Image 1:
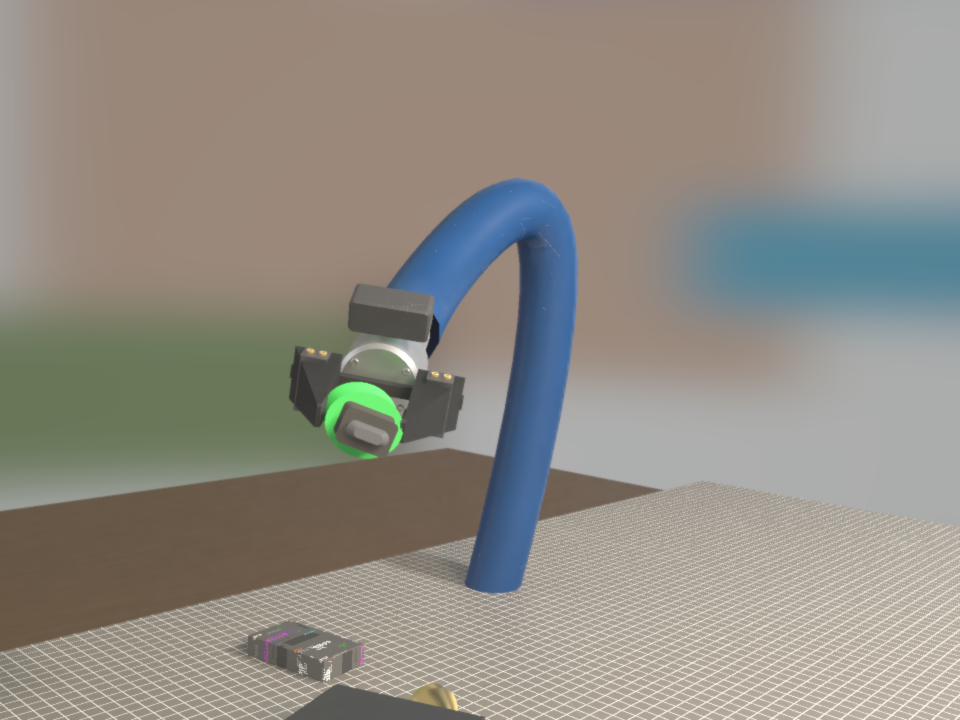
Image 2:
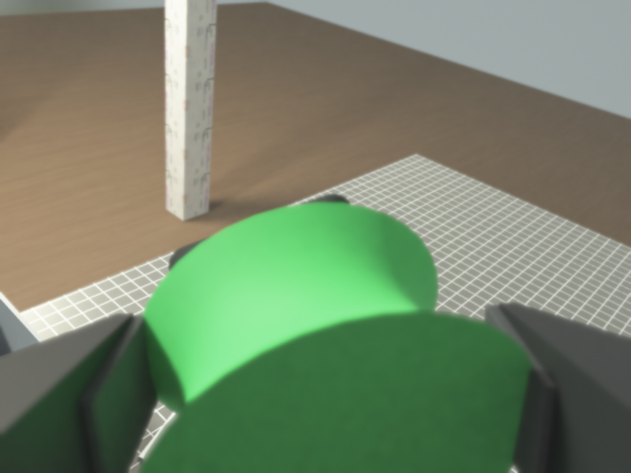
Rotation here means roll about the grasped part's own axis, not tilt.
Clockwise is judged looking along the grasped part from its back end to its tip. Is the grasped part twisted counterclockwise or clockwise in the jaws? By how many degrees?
counterclockwise, 14°
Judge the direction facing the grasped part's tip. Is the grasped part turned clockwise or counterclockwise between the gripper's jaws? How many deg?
clockwise, 14°
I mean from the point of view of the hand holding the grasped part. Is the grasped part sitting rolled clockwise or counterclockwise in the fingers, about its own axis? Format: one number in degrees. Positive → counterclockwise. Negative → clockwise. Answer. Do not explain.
14
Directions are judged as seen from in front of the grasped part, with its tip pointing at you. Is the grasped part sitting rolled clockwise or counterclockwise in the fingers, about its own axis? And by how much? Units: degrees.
clockwise, 14°
